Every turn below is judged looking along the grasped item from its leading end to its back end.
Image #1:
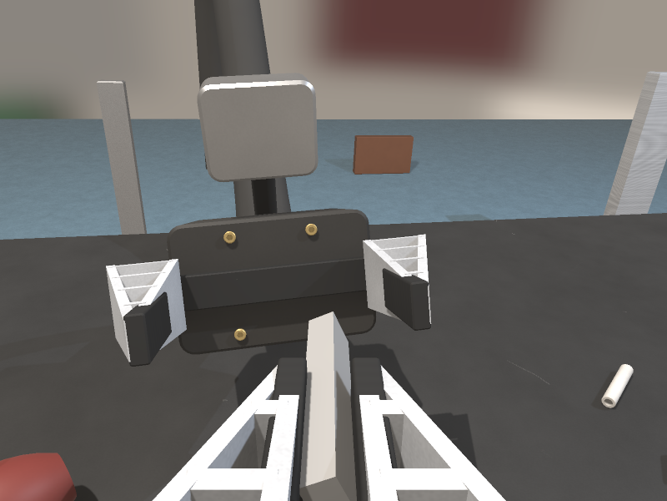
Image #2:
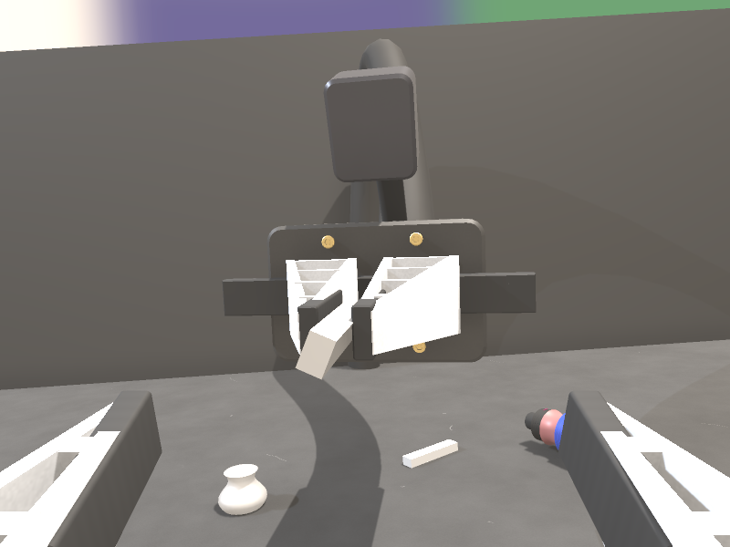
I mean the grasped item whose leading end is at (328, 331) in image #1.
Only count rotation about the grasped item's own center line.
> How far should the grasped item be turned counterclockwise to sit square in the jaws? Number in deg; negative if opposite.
+24
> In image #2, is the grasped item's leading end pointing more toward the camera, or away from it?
Toward
